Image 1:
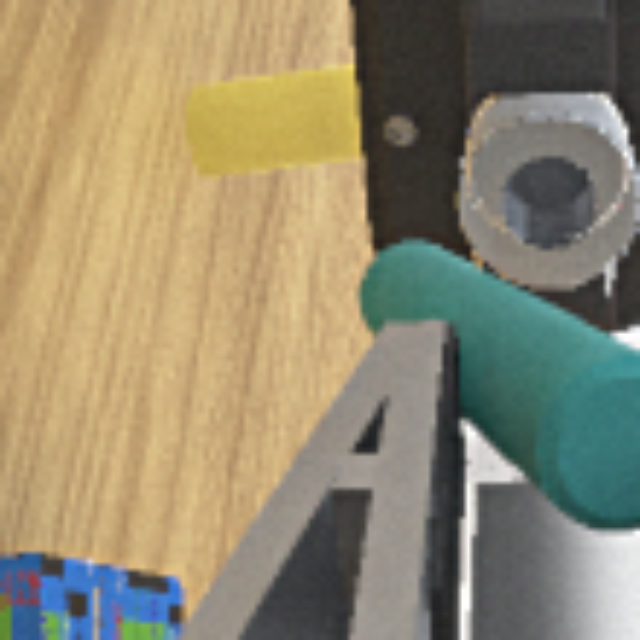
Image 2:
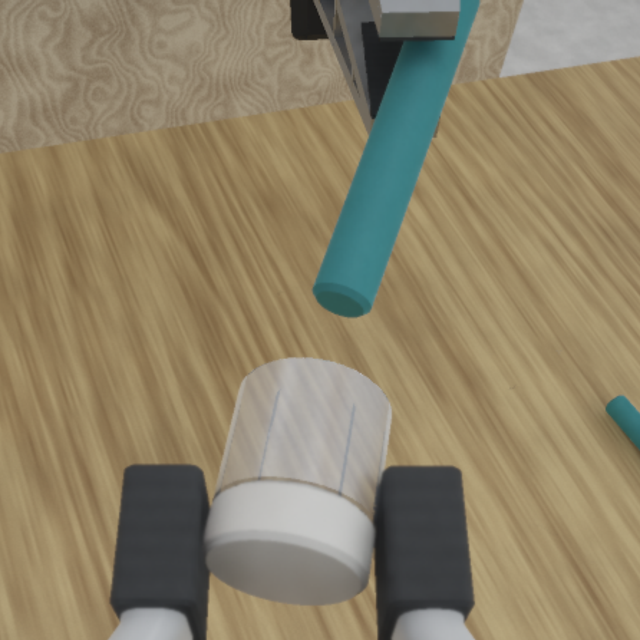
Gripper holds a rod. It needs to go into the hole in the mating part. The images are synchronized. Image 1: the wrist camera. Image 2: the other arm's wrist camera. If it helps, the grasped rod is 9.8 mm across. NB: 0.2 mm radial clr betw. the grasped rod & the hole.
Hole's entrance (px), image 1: [549, 203]
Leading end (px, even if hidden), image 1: [410, 294]
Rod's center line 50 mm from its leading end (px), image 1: [576, 411]
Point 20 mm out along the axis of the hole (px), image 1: [552, 261]
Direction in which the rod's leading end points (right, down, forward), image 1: [-0.27, -0.28, 0.92]
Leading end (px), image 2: [339, 304]
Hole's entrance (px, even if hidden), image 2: [315, 404]
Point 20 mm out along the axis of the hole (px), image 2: [337, 286]
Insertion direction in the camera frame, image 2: [-0.17, 0.88, -0.44]
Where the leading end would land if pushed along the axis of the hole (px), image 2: [311, 456]
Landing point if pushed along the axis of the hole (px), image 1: [429, 208]

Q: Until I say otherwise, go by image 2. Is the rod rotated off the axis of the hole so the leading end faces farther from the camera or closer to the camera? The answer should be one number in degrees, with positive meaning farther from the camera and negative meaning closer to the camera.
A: 17

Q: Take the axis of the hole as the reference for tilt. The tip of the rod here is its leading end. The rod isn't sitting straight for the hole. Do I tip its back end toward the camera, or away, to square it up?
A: Away

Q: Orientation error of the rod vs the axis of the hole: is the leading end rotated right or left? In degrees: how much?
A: Left, 9 deg

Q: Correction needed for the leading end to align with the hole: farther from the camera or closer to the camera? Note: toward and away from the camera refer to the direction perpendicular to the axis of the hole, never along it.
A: Closer

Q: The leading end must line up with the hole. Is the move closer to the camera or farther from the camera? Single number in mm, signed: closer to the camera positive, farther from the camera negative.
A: 12.9

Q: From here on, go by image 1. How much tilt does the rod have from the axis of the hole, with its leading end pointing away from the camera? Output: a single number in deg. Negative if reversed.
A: 12

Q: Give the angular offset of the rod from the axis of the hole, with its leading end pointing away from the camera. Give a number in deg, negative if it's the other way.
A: 12
